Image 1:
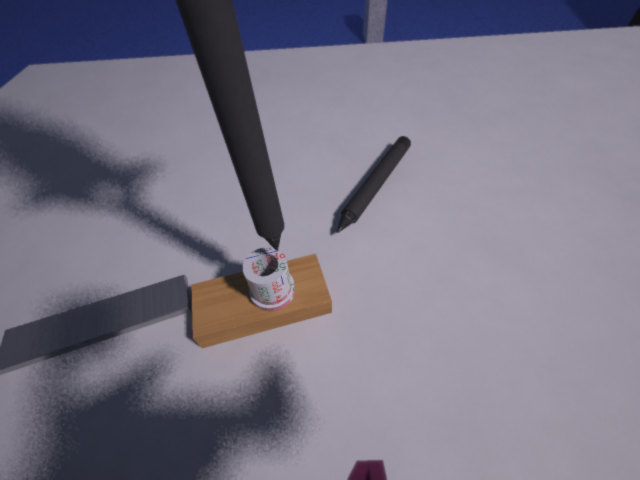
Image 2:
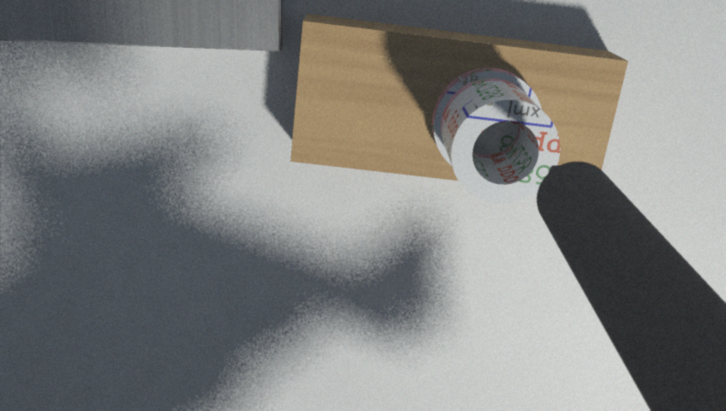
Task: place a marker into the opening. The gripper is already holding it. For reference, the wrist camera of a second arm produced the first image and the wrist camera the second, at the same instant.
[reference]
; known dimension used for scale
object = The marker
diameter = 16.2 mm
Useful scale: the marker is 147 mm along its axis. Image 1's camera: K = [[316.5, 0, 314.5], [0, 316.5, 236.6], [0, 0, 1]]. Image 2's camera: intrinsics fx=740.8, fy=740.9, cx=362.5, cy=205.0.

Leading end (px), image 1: [276, 249]
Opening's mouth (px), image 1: [264, 264]
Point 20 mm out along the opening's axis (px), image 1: [258, 245]
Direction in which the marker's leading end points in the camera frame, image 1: [0.08, 0.63, 0.78]
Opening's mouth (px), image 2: [505, 153]
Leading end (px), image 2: [553, 168]
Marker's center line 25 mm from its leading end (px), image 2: [578, 203]
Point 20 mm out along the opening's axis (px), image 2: [521, 178]
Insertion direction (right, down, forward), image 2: [0.00, -0.35, 0.94]
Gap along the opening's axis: 11.3 mm
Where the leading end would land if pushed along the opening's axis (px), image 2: [542, 154]
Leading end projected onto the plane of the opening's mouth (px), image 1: [279, 260]
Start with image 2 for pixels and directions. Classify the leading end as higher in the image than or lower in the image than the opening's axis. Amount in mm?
0.5 mm lower
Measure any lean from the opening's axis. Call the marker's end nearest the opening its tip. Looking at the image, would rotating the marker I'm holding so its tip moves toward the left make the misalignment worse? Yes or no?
No
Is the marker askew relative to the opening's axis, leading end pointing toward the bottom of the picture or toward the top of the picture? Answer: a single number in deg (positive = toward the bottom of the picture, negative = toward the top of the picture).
0.7
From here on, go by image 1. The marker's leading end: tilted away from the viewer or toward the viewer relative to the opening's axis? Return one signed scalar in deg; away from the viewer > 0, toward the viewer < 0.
-0.6
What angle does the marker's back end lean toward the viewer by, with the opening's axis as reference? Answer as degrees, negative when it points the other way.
-0.6
